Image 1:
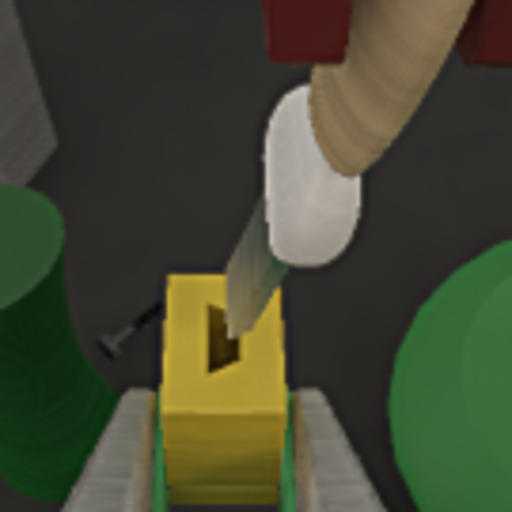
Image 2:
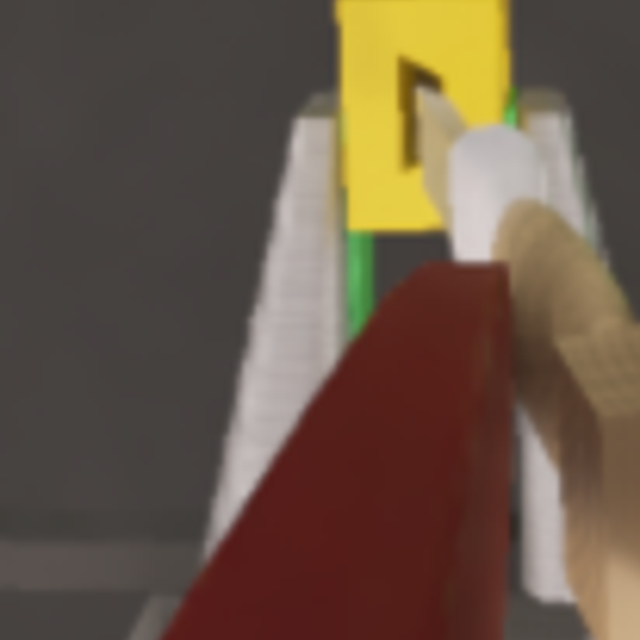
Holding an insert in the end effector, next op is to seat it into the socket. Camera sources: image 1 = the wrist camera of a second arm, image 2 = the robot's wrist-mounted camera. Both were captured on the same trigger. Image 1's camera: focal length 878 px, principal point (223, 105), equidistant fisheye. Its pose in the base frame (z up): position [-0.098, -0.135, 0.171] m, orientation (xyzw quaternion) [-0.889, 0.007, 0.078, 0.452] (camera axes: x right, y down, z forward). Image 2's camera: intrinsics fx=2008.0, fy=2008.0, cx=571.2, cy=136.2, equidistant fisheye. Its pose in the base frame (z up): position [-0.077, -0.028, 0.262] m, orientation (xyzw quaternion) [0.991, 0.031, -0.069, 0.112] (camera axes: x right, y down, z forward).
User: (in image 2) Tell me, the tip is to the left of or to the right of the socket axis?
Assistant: right

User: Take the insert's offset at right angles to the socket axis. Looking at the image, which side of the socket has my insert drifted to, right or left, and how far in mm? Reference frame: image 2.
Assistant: Right, 1.6 mm

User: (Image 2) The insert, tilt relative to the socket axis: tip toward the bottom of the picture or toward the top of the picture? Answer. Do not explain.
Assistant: up

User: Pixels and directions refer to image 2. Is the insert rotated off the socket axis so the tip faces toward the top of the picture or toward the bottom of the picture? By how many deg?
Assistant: 7° up

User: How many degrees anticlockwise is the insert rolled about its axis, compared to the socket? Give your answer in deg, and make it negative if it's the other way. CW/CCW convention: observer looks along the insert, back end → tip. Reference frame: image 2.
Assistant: 3

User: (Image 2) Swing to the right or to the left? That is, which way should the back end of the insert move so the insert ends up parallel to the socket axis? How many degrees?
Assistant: 16° left

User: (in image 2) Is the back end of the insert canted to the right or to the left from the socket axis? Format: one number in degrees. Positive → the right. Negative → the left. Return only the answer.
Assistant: 16
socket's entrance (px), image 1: (223, 337)
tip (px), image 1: (237, 307)
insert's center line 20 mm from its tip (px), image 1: (293, 203)
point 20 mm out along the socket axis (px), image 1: (223, 220)
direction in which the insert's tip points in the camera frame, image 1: [-0.27, 0.69, 0.67]
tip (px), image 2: (434, 133)
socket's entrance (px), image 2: (421, 114)
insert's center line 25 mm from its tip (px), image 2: (502, 244)
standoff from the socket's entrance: 0.62 cm
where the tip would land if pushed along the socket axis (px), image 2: (439, 118)
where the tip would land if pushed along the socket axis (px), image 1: (237, 340)
